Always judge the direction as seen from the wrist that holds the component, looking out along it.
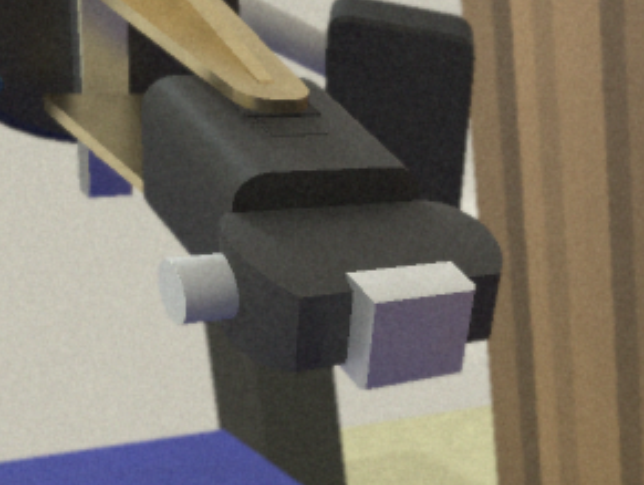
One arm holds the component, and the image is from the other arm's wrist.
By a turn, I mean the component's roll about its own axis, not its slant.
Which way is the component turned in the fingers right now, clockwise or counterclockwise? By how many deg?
0°
